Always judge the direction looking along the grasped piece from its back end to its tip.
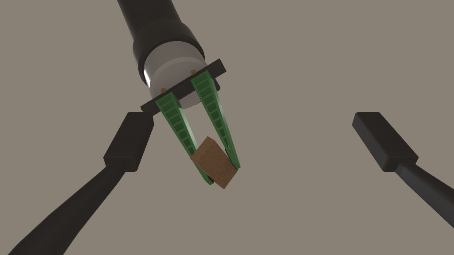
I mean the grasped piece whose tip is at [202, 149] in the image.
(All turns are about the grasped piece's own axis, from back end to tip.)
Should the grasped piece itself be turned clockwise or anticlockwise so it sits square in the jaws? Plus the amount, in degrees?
anticlockwise, 27°
